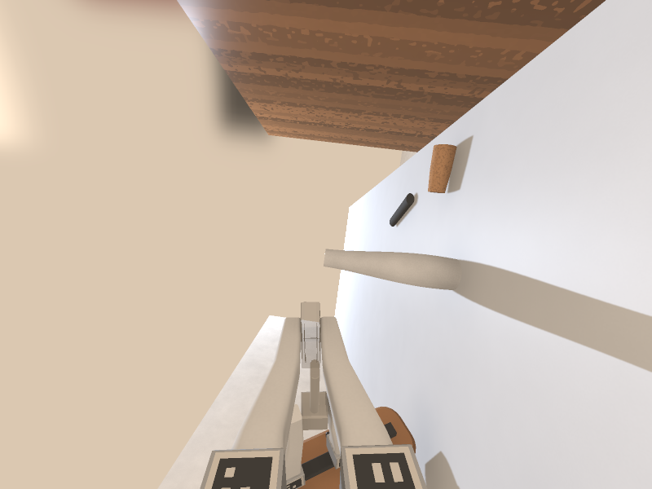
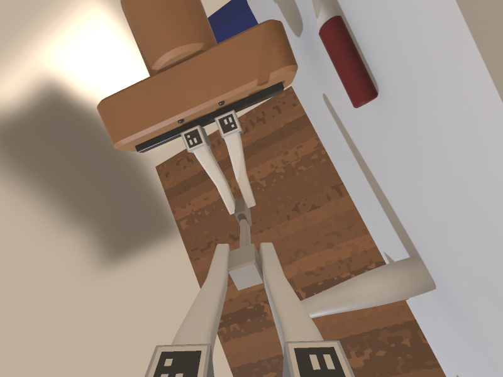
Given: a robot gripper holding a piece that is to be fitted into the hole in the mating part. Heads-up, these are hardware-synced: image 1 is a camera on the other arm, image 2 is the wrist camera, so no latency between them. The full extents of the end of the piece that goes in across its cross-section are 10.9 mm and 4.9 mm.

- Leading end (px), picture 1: [314, 368]
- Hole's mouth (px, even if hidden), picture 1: [311, 354]
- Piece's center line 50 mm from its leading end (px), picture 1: [314, 416]
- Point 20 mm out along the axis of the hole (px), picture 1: [311, 378]
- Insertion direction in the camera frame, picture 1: [0.00, -0.83, -0.55]
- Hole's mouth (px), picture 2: [243, 220]
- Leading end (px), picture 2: [245, 225]
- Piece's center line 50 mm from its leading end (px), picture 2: [246, 275]
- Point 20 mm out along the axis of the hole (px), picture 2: [243, 233]
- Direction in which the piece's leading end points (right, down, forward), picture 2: [0.00, -0.37, 0.93]
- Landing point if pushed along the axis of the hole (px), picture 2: [244, 218]
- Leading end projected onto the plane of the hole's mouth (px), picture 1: [314, 355]
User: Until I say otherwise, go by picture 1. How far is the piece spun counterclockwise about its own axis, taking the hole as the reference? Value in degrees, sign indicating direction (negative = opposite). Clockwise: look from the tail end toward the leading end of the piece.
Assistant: -0.3
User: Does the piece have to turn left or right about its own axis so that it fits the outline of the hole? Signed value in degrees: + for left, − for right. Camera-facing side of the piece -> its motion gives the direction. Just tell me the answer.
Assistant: 0.3
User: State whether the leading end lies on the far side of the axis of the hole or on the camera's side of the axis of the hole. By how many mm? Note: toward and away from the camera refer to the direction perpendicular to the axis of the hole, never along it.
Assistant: Camera's side, 1 mm
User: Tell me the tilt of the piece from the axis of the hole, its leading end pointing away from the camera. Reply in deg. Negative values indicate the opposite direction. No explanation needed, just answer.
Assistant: -1.3
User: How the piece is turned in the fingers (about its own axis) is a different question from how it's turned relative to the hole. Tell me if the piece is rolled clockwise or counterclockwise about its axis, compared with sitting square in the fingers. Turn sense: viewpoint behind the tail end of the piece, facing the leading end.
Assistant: Counterclockwise
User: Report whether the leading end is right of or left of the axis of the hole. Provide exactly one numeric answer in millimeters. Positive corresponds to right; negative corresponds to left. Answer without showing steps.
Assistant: 2
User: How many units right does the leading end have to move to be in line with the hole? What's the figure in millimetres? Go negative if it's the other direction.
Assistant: -2
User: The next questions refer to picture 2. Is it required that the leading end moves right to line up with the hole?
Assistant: No
